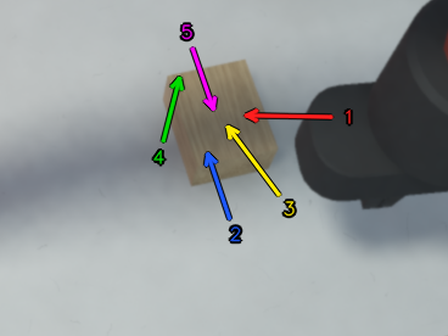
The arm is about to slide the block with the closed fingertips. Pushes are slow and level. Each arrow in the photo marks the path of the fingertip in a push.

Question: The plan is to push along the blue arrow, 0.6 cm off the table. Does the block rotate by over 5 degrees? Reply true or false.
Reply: true
